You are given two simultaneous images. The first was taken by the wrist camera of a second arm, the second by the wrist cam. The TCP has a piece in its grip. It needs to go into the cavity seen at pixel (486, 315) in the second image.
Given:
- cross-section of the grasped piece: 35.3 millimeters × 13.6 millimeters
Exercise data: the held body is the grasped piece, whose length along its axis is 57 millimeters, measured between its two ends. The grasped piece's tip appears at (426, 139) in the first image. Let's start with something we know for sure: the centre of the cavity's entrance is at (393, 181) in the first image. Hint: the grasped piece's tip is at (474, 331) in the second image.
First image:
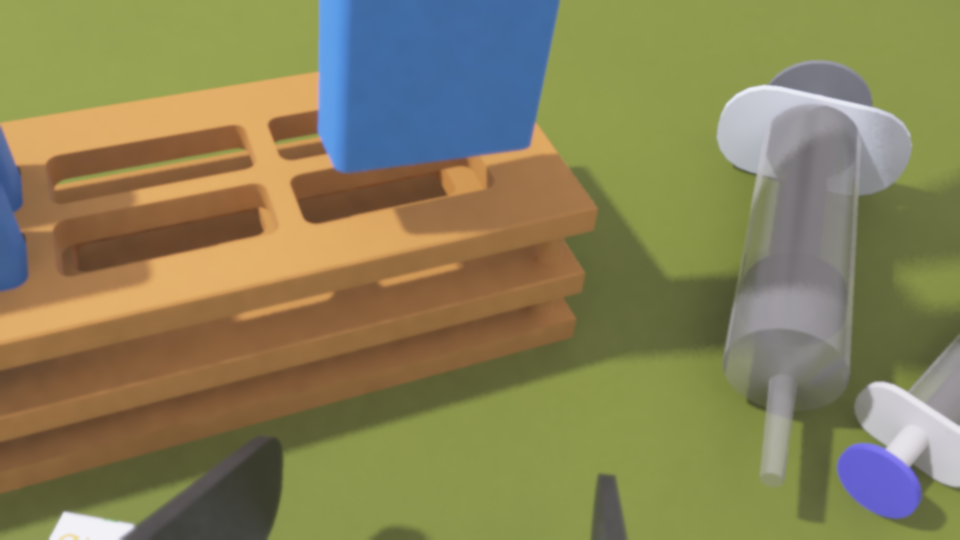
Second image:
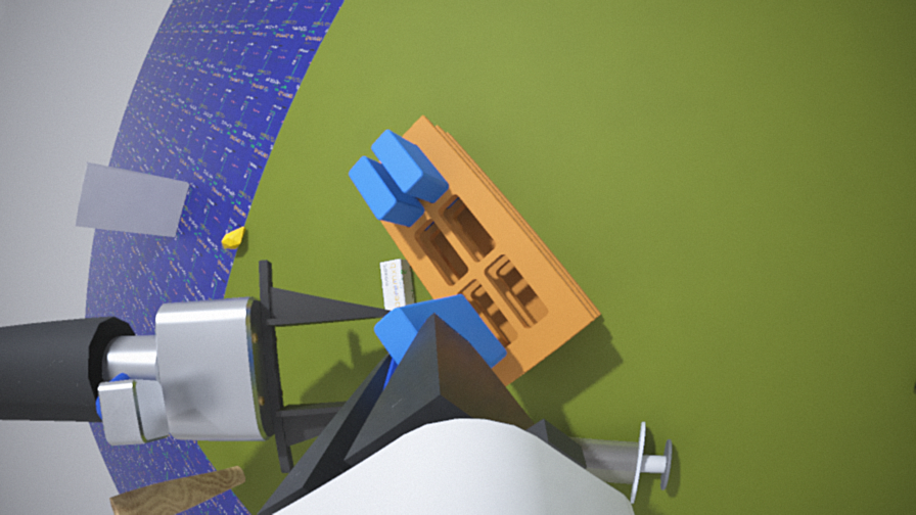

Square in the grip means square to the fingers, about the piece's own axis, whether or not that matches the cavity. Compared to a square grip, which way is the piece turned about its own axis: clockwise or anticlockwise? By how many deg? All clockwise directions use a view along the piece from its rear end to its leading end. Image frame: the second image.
0.0 degrees
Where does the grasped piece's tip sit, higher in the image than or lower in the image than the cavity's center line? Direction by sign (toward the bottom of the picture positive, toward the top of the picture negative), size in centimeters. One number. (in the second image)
+0.61
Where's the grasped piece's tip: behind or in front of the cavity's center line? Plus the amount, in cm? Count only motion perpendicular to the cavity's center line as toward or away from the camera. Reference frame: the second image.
Behind, 0.29 cm
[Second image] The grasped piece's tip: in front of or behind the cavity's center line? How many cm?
Behind, 0.29 cm
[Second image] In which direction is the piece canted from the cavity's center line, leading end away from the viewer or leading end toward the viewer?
Away
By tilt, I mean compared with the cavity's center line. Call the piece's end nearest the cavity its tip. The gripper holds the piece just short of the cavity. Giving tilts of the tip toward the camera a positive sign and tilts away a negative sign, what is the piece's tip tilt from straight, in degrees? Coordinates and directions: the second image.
-2.5°
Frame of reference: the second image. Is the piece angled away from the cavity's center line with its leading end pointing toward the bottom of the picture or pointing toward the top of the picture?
Up
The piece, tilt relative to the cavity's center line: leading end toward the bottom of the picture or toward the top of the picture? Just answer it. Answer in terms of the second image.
Up
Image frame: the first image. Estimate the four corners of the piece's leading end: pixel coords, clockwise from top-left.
(319, 130), (502, 109), (530, 149), (339, 174)
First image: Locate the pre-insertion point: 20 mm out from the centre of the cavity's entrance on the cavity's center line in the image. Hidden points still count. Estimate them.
(392, 89)
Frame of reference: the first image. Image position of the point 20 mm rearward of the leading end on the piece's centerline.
(437, 35)
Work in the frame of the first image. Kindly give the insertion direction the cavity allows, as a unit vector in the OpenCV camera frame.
[-0.06, 0.71, 0.71]
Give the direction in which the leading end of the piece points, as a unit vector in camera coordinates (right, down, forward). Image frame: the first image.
[-0.13, 0.73, 0.67]
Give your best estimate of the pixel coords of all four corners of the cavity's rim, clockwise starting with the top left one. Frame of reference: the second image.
(454, 295), (475, 276), (520, 336), (497, 354)
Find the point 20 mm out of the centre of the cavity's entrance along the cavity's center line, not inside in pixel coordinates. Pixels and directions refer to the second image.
(469, 318)
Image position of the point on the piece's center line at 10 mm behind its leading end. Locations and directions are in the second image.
(466, 335)
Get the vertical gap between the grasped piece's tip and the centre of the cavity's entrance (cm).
1.21 cm
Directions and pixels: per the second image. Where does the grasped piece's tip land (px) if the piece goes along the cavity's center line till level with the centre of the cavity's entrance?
(484, 328)
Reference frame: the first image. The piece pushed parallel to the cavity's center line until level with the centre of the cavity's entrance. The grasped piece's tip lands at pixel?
(425, 193)
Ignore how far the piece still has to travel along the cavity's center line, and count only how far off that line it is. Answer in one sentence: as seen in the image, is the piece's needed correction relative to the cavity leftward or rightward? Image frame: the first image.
Its needed correction is leftward.
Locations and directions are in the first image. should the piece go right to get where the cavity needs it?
no
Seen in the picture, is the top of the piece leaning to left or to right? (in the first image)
right
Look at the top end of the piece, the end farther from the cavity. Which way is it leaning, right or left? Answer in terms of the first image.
Right
